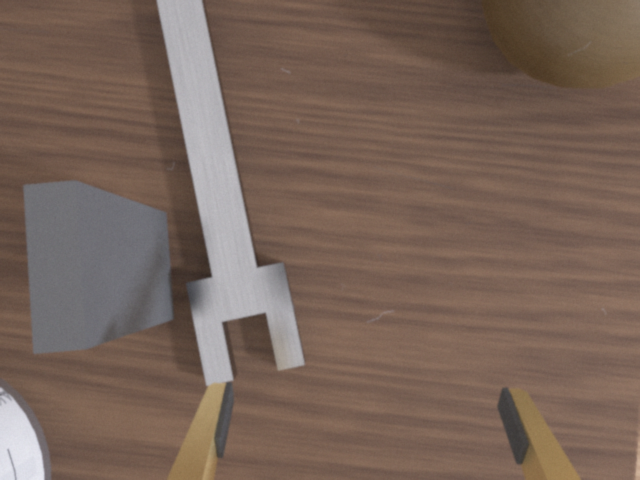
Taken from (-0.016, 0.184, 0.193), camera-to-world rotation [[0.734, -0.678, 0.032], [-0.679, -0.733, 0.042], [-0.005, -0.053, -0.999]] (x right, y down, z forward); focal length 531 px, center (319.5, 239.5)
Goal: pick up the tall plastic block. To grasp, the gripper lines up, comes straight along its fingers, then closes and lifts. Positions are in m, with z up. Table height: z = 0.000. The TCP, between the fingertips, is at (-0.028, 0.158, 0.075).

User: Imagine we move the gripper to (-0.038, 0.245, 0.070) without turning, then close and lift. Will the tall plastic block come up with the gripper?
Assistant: No

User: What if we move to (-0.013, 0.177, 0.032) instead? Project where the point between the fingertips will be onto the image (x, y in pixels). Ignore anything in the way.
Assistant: (346, 277)

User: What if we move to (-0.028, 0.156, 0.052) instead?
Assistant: (362, 377)
